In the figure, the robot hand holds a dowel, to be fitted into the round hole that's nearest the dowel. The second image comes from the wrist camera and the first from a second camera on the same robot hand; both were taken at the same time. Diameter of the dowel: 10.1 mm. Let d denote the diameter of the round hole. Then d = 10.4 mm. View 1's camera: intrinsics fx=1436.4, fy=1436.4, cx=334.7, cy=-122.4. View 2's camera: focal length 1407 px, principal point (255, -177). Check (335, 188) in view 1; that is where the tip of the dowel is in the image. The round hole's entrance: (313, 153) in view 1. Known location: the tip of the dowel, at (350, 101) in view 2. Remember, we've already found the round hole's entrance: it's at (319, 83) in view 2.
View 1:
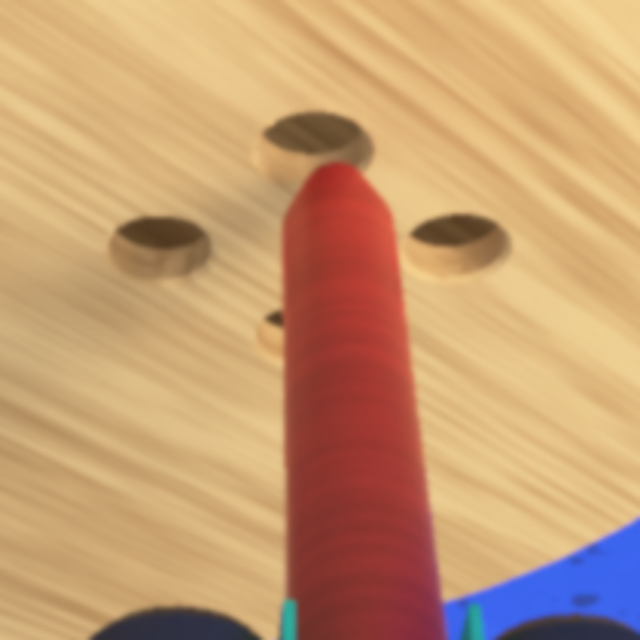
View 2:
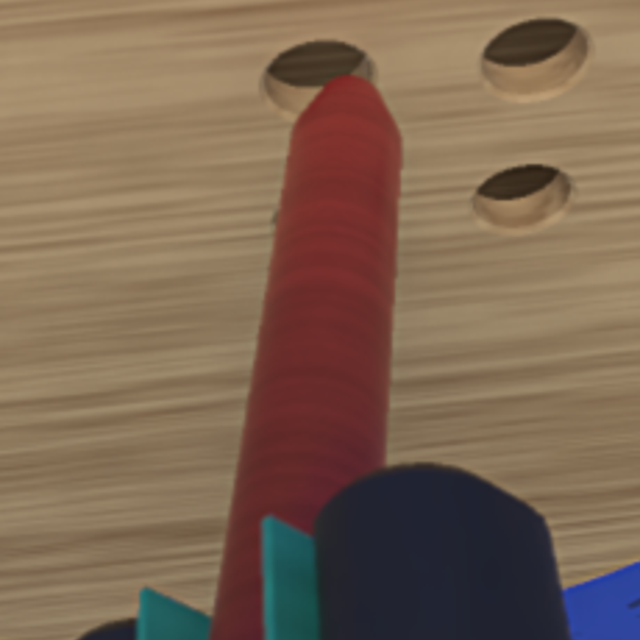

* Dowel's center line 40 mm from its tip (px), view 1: (359, 538)
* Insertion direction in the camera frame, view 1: [-0.04, -0.62, 0.78]
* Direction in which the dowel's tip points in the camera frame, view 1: [-0.04, -0.39, 0.92]
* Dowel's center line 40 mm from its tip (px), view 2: (311, 462)
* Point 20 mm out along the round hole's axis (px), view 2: (348, 260)
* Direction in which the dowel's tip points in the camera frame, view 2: [0.13, -0.44, 0.89]
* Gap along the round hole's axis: 2.9 mm
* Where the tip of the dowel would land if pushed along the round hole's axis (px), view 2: (346, 78)
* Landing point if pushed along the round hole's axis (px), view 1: (334, 164)
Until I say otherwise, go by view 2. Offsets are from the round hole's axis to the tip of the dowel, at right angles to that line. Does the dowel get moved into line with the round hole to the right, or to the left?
left
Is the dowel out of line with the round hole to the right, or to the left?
right
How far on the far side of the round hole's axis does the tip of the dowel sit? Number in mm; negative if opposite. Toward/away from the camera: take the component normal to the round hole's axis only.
0.0
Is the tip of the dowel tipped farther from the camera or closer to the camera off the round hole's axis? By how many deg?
Farther, 12 degrees
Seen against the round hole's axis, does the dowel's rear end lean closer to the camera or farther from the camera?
Closer
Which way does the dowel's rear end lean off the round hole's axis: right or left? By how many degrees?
Left, 10 degrees
